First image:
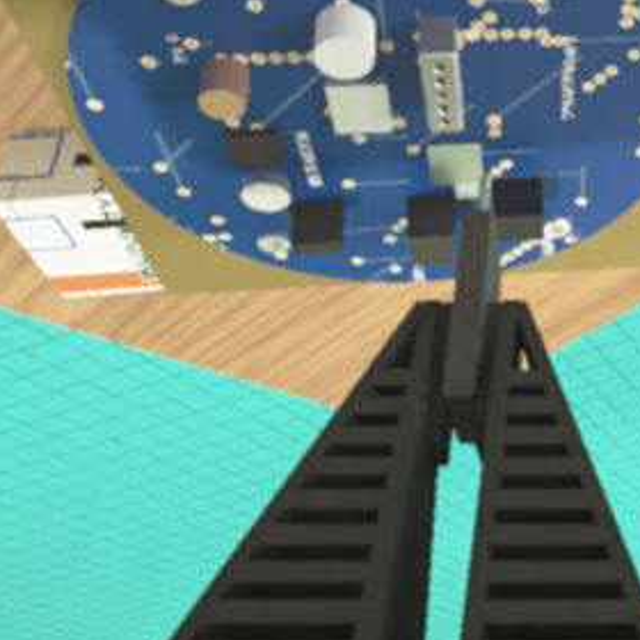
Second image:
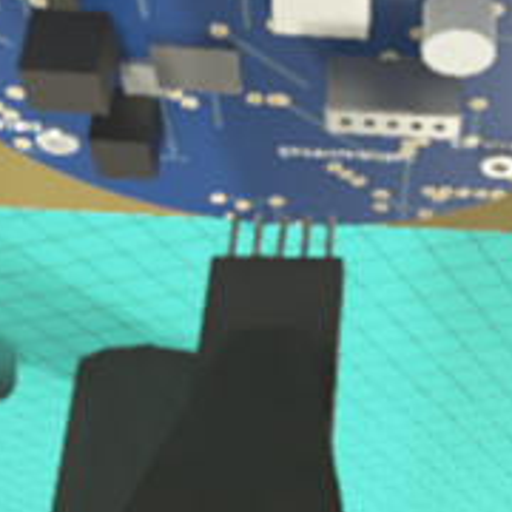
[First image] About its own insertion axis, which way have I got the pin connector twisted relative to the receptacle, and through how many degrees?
Counterclockwise, through 4 degrees.

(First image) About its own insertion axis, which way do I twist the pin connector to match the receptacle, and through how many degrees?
Clockwise, through 4 degrees.

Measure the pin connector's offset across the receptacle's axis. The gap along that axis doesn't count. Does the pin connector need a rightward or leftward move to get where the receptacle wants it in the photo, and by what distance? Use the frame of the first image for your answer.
Leftward, 5.5 mm

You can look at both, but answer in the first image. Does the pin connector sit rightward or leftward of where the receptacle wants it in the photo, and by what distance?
Rightward, 5.5 mm

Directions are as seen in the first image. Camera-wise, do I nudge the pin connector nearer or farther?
nearer

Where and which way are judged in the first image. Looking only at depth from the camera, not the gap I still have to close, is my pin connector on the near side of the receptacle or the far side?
It's on the far side.

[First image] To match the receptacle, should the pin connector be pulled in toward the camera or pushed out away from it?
Pulled in

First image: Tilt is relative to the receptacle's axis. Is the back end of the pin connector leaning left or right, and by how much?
Left, 7°

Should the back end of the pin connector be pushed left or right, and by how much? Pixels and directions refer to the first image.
Right, 7°
